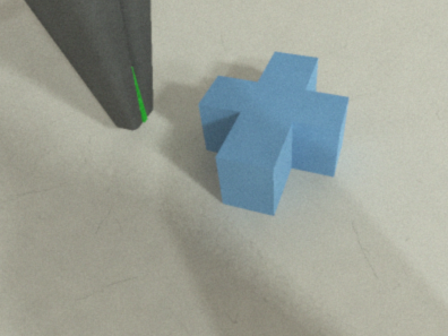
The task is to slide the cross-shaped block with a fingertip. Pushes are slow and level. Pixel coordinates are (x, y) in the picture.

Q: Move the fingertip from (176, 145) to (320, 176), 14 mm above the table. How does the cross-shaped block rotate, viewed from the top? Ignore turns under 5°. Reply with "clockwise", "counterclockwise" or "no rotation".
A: counterclockwise
